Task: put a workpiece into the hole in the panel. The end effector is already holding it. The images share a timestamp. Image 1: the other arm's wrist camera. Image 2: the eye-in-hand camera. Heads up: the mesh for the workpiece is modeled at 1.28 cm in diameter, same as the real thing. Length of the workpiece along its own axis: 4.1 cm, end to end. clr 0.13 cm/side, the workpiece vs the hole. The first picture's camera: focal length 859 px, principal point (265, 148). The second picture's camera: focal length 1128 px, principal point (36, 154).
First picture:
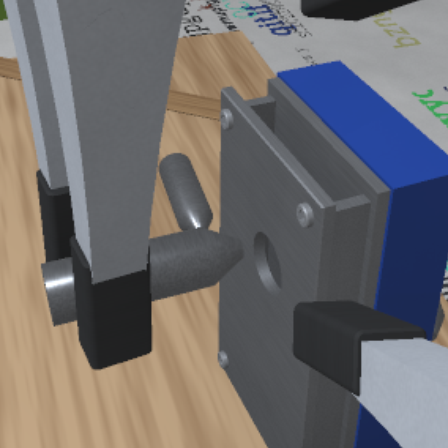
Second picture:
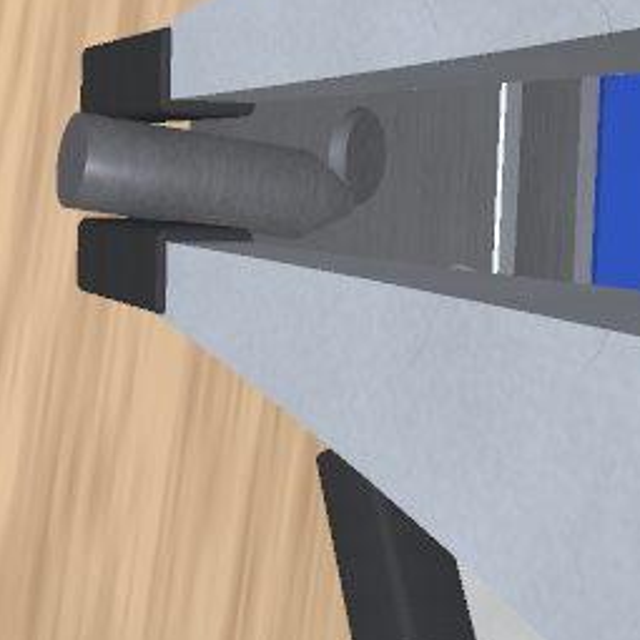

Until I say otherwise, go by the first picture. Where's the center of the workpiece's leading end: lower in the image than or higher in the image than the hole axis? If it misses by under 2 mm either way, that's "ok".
higher

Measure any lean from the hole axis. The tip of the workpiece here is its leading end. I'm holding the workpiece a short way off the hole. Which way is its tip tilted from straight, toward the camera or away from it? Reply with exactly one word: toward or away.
toward

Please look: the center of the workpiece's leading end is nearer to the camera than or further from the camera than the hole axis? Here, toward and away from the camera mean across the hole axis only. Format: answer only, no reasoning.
nearer

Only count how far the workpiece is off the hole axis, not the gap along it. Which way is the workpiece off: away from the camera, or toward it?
toward

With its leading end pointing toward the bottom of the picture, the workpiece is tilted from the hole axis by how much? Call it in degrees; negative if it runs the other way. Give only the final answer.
2

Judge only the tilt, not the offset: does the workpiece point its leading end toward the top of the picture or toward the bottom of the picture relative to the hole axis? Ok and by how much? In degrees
2 degrees down
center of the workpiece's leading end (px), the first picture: (240, 248)
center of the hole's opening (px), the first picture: (267, 263)
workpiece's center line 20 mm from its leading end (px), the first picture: (150, 270)
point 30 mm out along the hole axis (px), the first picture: (144, 298)
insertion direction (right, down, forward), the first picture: [0.90, -0.21, 0.38]
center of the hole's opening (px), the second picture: (356, 156)
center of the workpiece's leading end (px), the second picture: (346, 201)
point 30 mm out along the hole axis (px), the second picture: (181, 143)
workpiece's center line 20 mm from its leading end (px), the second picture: (218, 181)
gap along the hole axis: 10.2 mm
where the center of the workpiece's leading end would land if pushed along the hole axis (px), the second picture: (408, 204)
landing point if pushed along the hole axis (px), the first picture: (283, 236)

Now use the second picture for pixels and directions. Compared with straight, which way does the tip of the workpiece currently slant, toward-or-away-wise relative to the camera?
Toward the camera

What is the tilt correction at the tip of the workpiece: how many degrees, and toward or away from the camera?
2° away from the camera
